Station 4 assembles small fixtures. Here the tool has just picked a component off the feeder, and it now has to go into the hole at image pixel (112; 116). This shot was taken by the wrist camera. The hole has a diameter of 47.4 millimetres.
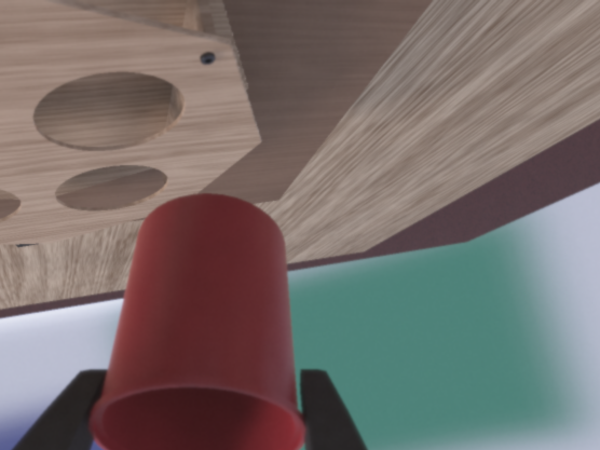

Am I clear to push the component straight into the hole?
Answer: Not yet. Swing the component's back end 14° right and 30° to the far side, pivoting on its leading end. Shift the component 20.6 mm left and 9.7 mm to the far side. Then push it straight in.
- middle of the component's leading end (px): (211, 250)
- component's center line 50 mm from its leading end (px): (201, 401)
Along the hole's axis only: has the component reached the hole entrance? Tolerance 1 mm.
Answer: no
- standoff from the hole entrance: 51.7 mm
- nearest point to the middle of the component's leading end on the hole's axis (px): (146, 272)
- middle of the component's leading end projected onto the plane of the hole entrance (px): (174, 88)
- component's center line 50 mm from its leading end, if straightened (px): (250, 417)
